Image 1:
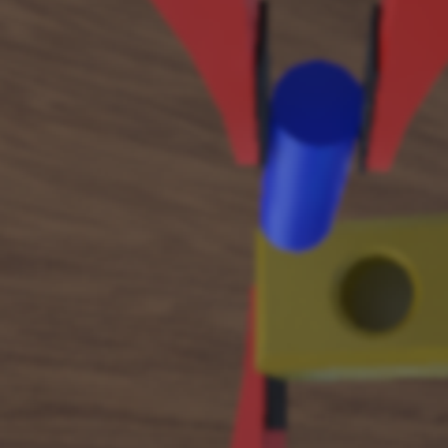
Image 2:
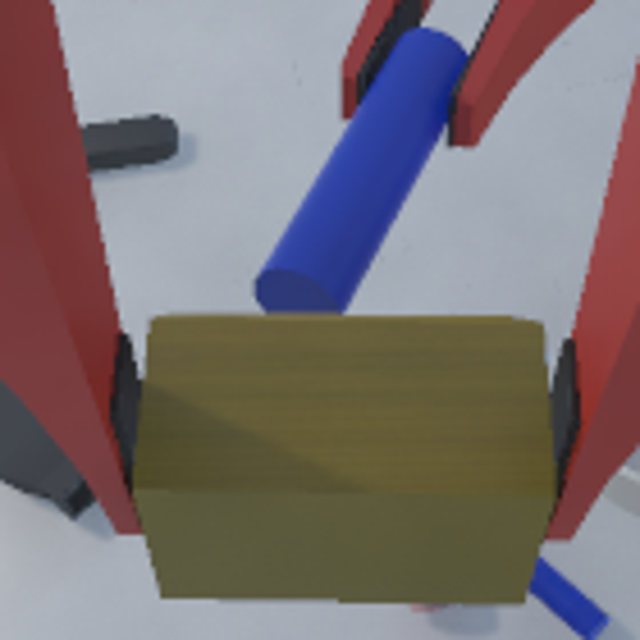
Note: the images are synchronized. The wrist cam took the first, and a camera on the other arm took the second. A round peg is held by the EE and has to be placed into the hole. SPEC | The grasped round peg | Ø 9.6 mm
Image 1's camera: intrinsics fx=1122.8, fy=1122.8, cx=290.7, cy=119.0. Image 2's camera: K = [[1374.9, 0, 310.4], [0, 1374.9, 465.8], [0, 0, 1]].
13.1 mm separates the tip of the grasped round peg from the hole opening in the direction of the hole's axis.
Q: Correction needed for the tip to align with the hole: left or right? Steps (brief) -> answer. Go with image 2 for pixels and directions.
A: Tip at (296, 303), hole at (366, 366)
Gap along the axis ≈ 13.1 mm
Pushed straight in, it lands at (292, 413)
Its miss has a component of 73.4 px left
Scale that way ≈ 10.69 px/mm
Offset = 73.4 / 10.69 = 6.9 mm
Final answer: Right
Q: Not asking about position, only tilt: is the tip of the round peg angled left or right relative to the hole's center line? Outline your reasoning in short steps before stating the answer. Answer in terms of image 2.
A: Tip at (296, 303)
30 mm back along its center line: (404, 113)
If it were straight, that would be at (305, 84)
The difference has a component of 100.6 px right
At about 8.95 px/mm, that's 100.6 / 8.95 = 11.2 mm
Its tail end leans asin(11.2 / 30) = 22° that way, so its tip points left
Final answer: Left
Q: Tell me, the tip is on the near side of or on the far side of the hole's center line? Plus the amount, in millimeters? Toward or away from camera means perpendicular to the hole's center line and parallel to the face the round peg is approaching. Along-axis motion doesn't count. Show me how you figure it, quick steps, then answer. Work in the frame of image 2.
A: Image 2: tip at (296, 303), hole at (366, 366)
Image 1: tip at (296, 216), hole at (374, 291)
Let g be the gap along the axis, d the offset away from image 2's camera, and s the offset to the right in image 2
s ≈ -6.9 mm
In image 2 it looks 6.3 mm out along the axis: 0.83 g - 0.55 d - 0.02 s = 6.3
In image 1 it looks -3.1 mm across the axis (down is positive): -0.82 d - 0.57 s = -3.1
Solving: g = 13.1 mm, d = 8.6 mm
Final answer: Far side, 8.6 mm
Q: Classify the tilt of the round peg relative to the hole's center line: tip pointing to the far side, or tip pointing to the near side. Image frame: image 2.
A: Near side
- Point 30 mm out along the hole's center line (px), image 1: (307, 250)
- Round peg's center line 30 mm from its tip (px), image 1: (312, 134)
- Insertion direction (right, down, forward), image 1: [0.32, 0.30, 0.90]
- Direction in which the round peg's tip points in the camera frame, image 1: [-0.05, 0.38, 0.92]
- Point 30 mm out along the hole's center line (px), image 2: (368, 119)
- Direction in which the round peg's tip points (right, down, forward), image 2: [-0.40, 0.77, -0.50]
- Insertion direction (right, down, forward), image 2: [-0.03, 0.87, -0.49]
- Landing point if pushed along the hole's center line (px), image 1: (325, 236)
